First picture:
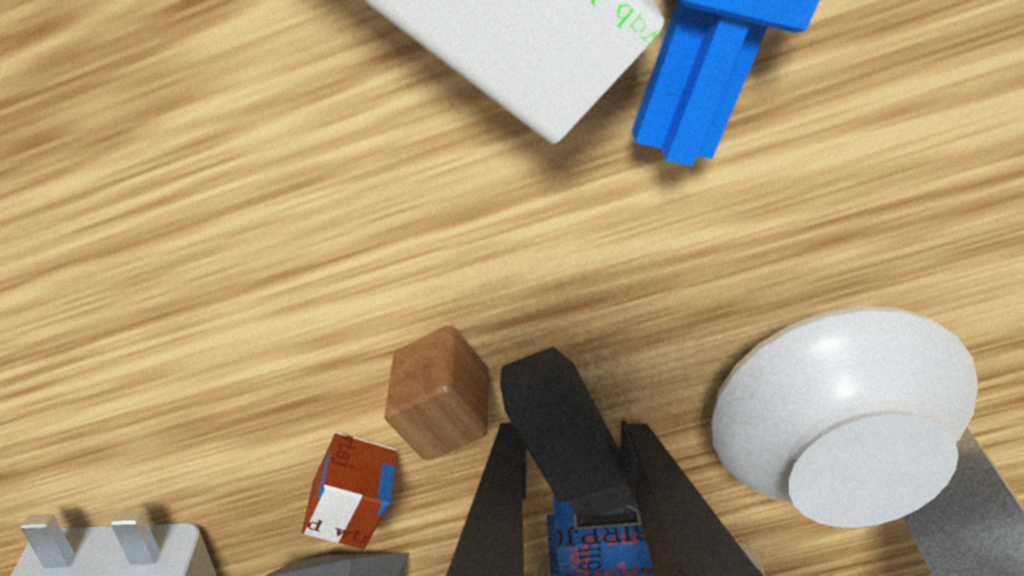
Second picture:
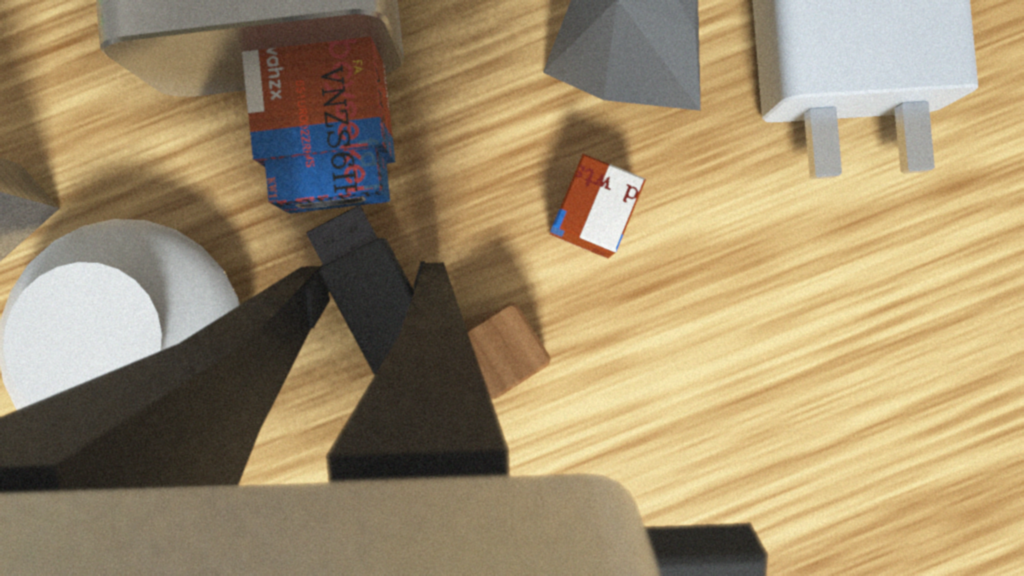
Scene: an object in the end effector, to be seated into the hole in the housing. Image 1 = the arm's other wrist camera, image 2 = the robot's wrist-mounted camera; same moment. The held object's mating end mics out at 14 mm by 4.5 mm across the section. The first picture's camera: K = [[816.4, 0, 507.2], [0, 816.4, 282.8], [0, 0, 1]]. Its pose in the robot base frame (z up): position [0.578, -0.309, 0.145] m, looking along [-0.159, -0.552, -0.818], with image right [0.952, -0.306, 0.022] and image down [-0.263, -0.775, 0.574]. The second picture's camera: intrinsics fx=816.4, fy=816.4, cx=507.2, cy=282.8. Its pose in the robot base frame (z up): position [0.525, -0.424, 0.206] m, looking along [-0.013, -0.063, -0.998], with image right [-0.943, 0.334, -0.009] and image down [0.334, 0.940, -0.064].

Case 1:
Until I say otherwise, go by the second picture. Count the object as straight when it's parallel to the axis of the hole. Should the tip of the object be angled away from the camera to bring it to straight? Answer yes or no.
yes
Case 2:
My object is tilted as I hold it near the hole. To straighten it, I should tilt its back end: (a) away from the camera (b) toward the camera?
b
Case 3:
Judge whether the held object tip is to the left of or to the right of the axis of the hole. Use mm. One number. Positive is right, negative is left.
0.1
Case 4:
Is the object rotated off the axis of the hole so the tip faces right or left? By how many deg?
left, 22°
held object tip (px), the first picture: (606, 506)
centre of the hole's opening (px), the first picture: (606, 516)
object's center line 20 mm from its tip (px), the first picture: (572, 445)
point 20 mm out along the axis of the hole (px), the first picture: (605, 458)
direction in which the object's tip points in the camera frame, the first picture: [0.43, 0.80, 0.41]
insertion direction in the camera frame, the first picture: [0.09, 0.81, 0.57]
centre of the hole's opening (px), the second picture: (332, 202)
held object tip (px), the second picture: (334, 218)
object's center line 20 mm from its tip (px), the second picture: (374, 294)
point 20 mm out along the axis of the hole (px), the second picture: (341, 287)
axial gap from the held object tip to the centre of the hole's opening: 3.8 mm
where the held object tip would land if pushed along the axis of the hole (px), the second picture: (332, 202)
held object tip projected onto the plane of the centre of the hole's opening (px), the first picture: (606, 516)
